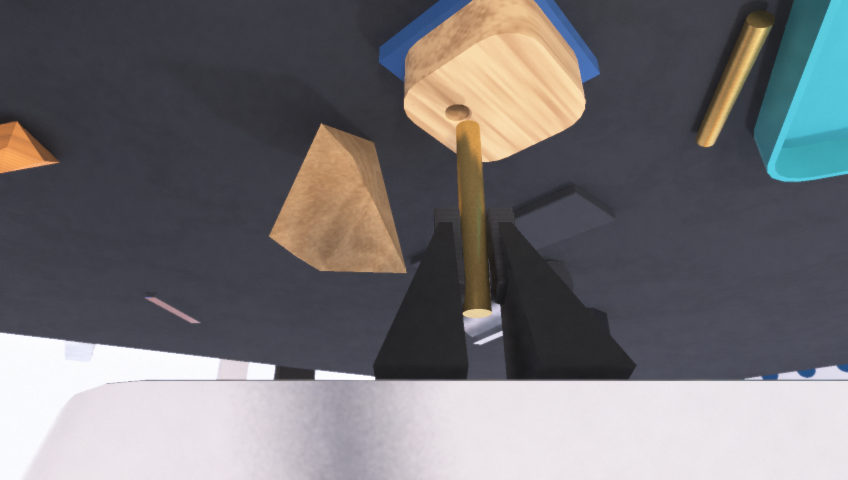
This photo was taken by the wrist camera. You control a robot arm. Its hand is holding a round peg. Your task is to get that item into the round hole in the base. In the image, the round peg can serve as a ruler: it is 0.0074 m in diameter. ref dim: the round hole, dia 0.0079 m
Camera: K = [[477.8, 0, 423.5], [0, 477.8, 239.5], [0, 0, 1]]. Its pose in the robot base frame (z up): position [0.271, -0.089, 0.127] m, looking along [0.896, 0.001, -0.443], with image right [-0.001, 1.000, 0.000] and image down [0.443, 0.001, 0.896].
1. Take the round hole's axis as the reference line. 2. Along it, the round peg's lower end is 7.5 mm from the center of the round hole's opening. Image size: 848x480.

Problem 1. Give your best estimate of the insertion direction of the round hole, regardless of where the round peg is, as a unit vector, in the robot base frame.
[0.00, 0.00, -1.00]
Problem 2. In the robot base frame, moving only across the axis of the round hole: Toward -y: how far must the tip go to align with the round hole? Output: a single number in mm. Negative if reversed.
+3
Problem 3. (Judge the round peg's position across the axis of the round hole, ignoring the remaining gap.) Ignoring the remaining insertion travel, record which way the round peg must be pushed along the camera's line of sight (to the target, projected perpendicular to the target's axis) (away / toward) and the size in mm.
Away, 2 mm
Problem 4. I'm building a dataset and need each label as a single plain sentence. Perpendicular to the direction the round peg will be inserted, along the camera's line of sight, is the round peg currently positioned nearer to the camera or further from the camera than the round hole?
It is positioned nearer to the camera.
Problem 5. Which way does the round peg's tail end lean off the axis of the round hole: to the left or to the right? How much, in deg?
0.0 degrees
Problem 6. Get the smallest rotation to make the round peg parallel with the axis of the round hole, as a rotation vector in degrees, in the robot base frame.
[0, 0, 0]
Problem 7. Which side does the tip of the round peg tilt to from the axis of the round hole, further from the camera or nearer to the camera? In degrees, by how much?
0.0 degrees
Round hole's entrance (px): (457, 114)
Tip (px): (467, 128)
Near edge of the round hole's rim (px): (456, 105)
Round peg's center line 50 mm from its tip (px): (475, 280)
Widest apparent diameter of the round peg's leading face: 24 px
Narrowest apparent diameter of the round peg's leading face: 16 px
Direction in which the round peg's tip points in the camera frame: [0.00, -0.90, 0.44]
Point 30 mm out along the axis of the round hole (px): (460, 195)
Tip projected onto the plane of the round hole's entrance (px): (466, 109)
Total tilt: 0.0 degrees
